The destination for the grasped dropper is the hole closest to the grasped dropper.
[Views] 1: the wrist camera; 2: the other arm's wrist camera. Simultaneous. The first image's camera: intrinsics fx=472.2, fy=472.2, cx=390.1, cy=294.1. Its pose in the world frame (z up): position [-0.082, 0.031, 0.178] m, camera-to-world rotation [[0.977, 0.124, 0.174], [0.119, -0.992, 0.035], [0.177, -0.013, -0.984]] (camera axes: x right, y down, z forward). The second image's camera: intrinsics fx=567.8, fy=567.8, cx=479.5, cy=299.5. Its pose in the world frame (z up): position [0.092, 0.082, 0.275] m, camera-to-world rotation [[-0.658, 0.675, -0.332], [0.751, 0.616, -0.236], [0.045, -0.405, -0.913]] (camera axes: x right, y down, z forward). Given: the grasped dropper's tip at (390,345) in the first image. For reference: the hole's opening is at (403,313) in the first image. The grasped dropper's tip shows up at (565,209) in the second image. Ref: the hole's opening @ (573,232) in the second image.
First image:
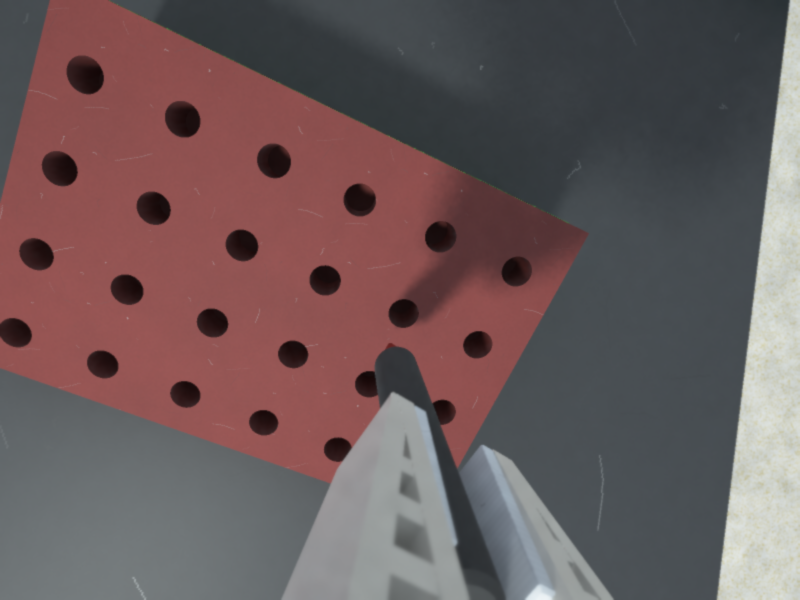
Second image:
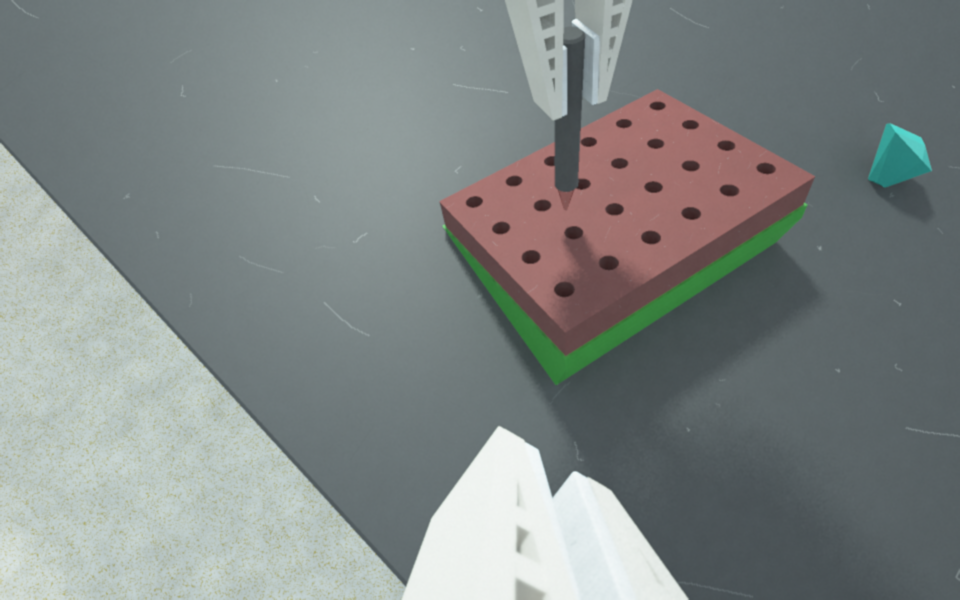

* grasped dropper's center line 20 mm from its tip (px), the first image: (397,372)
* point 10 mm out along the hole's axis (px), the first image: (406,324)
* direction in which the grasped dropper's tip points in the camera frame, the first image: [-0.08, -0.22, 0.97]
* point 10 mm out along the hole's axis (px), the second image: (573,217)
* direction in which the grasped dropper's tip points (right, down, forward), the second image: [0.10, 0.58, 0.81]
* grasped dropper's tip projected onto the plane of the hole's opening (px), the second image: (565,222)
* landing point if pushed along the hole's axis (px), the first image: (388,334)

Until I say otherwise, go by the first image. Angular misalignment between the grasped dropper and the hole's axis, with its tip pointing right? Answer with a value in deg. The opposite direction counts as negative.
-2

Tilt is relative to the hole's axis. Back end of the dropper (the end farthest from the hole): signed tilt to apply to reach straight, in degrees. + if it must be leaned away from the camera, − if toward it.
2°

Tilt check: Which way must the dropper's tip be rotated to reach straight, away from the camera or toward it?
The tip must be rotated 2° toward the camera.

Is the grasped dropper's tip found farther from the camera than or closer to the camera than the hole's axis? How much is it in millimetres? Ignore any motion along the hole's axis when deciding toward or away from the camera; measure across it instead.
5.8 mm farther

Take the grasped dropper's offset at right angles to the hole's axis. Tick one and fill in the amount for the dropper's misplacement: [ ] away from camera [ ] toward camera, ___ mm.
Away from camera, 5.8 mm

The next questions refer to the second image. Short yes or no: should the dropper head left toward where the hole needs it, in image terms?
No

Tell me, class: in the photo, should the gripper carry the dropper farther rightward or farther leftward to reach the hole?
It should carry it farther rightward.
